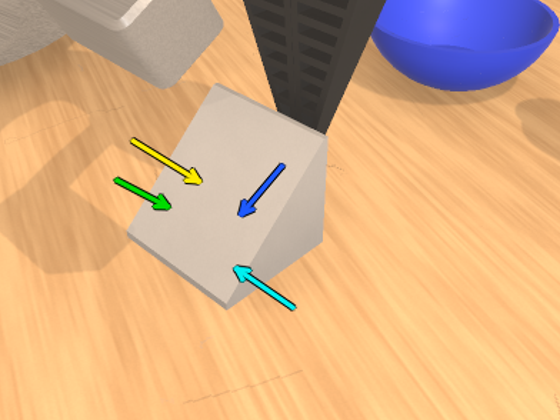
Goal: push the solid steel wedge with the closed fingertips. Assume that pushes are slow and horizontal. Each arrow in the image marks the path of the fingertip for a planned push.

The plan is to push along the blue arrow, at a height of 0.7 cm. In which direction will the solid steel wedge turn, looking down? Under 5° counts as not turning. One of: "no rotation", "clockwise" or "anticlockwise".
no rotation
